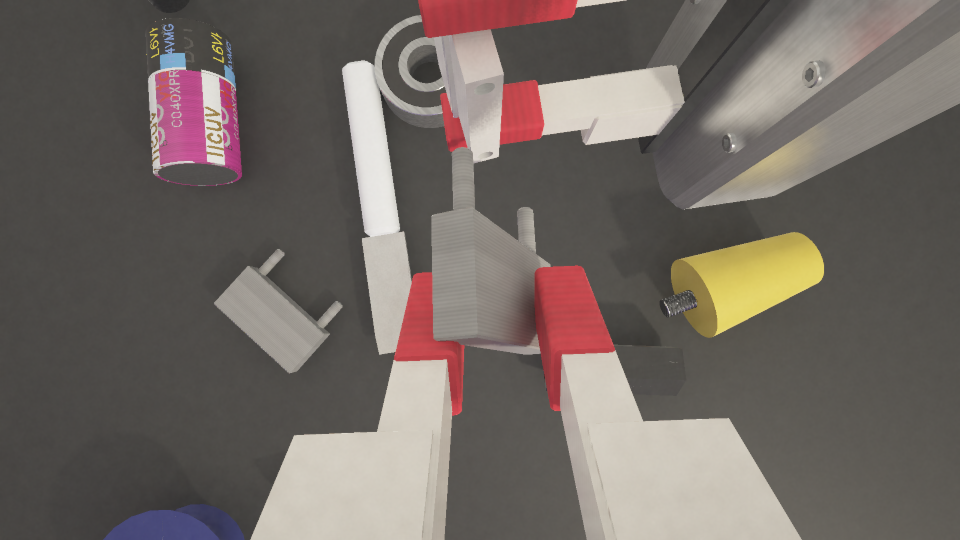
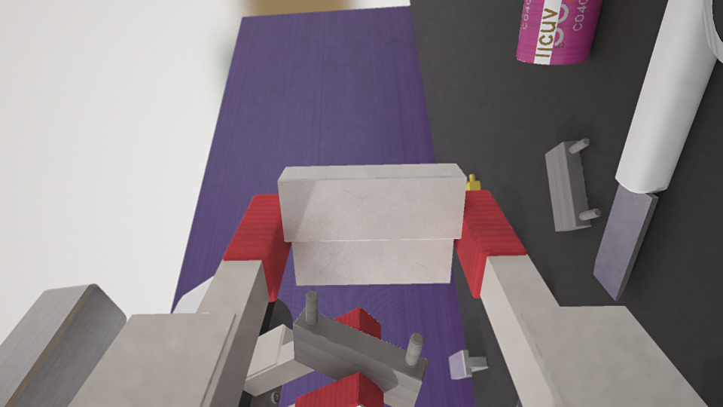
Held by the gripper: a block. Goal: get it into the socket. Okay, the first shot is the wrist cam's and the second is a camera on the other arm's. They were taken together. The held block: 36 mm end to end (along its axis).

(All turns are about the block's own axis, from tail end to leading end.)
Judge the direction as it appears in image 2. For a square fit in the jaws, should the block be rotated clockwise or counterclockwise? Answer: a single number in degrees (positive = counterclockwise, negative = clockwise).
23
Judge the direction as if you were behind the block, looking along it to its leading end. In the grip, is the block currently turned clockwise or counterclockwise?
counterclockwise
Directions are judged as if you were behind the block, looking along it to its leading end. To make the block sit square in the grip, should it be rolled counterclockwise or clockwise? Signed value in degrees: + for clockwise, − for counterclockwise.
23
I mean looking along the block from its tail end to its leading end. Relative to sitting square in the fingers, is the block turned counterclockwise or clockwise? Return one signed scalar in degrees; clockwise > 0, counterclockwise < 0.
-23
